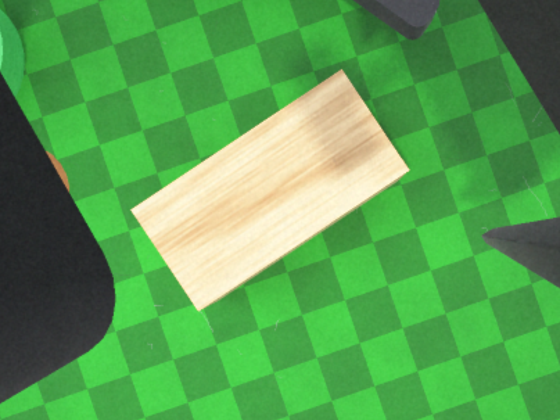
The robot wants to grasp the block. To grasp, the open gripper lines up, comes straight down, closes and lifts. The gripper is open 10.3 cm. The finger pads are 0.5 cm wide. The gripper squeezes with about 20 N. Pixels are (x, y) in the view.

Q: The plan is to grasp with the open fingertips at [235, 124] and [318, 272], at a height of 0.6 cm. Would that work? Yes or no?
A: Yes
